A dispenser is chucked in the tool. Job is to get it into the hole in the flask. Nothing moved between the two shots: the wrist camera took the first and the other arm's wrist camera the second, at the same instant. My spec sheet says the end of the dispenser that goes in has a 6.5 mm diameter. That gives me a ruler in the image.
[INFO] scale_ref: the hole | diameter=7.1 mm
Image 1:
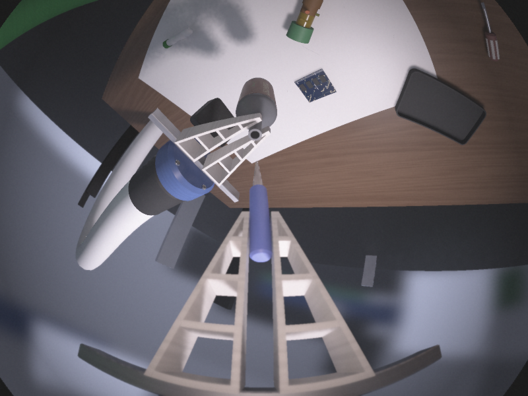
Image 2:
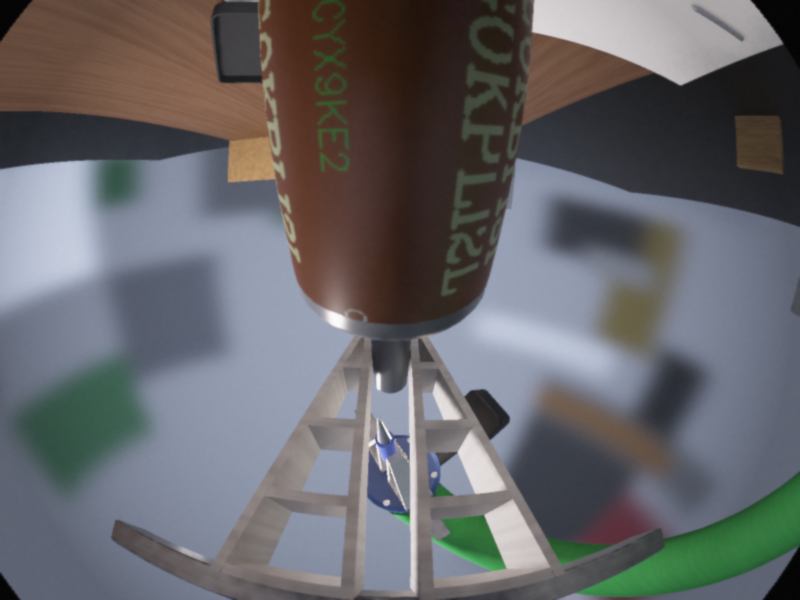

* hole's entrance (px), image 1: [255, 134]
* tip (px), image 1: [256, 161]
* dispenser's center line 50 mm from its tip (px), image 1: [259, 220]
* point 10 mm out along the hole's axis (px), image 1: [254, 141]
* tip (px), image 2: [378, 418]
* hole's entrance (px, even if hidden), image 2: [390, 378]
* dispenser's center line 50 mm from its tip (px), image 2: [387, 448]
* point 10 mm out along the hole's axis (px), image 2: [390, 394]
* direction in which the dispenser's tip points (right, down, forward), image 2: [-0.05, -0.66, -0.75]
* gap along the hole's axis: 28.1 mm
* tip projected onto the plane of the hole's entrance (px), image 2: [376, 379]
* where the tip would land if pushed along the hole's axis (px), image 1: [257, 139]

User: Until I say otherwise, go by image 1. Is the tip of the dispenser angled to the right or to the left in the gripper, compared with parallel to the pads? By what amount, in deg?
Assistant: left, 2°

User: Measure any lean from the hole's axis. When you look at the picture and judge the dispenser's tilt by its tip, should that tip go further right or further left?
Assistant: The tip should go further right.

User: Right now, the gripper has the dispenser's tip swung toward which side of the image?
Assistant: Left

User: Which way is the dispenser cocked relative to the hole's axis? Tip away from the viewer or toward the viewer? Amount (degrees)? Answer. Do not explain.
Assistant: away, 6°

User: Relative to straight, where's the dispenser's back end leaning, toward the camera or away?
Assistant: It's leaning toward the camera.

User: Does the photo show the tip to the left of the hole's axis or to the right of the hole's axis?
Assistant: right

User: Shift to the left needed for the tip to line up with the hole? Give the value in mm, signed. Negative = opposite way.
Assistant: 2.0

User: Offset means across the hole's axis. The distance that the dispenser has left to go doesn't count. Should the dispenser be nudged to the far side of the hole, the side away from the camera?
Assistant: No

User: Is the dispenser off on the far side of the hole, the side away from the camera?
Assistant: Yes
